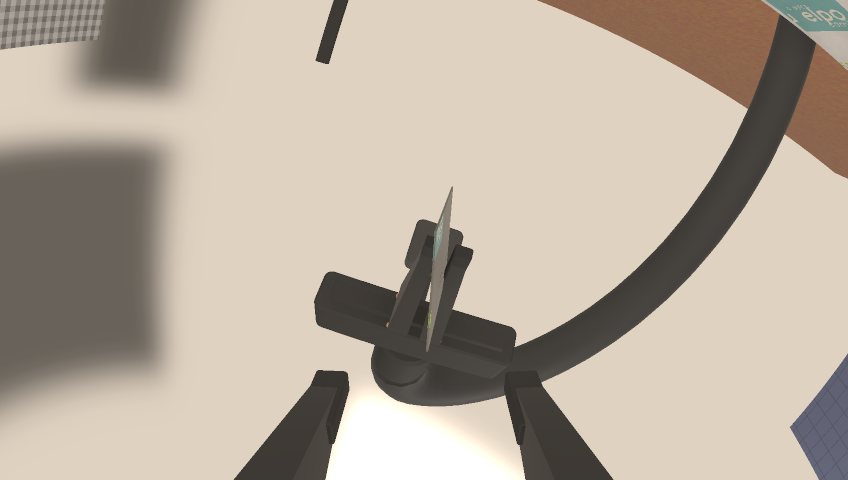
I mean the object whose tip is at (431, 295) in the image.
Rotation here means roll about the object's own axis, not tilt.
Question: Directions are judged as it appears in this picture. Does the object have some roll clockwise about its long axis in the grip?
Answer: No
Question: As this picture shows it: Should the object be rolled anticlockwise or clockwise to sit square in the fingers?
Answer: Clockwise
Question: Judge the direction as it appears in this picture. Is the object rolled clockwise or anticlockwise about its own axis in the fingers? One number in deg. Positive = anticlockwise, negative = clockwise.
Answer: 13
